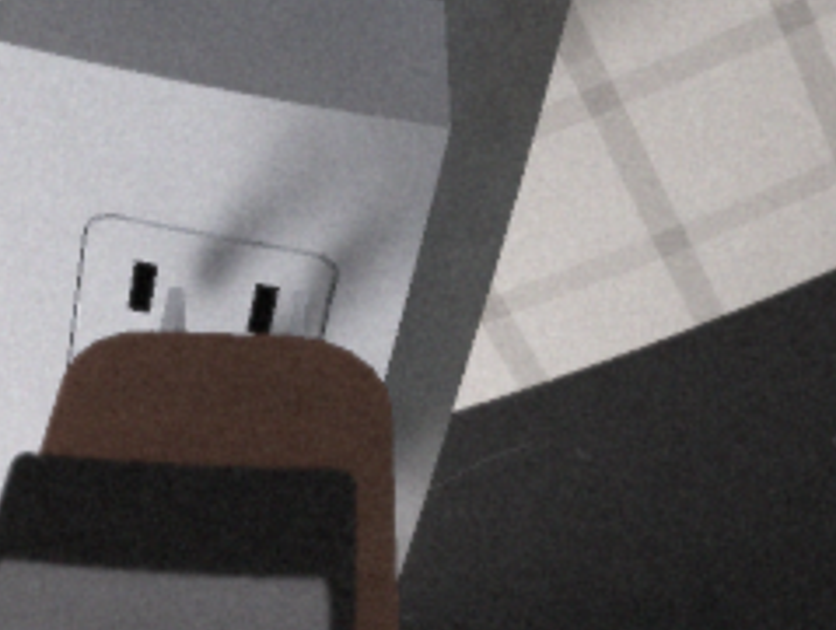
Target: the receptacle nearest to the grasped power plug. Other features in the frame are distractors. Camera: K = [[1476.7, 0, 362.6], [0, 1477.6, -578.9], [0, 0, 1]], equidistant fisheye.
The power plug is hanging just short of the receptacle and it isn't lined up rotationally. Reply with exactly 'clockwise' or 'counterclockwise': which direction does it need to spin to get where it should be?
clockwise
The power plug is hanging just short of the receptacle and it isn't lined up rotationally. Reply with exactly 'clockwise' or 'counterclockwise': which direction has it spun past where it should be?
counterclockwise
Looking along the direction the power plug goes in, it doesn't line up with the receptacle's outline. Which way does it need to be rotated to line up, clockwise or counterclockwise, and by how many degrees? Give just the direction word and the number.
clockwise 10
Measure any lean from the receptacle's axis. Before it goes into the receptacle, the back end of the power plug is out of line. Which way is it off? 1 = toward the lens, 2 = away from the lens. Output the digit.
1
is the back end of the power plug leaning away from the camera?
no
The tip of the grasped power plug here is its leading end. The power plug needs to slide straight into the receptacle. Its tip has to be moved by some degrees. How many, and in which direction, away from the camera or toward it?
6 degrees, toward the camera.
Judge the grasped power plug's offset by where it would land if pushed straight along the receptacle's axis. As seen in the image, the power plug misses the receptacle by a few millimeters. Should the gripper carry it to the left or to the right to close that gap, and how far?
To the left, 4.9 mm
